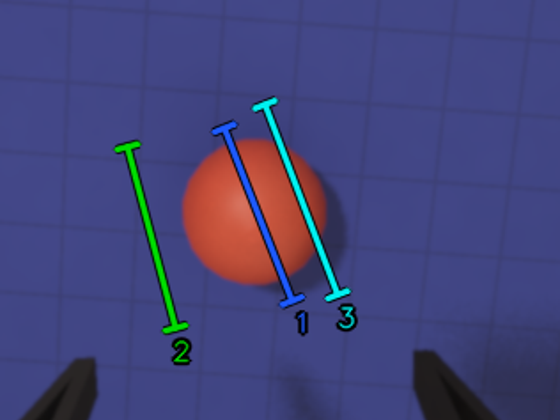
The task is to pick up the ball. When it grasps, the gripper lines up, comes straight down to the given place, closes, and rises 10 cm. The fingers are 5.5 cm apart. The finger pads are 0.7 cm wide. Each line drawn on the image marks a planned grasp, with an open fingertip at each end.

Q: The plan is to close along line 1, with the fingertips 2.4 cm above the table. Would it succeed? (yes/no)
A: yes
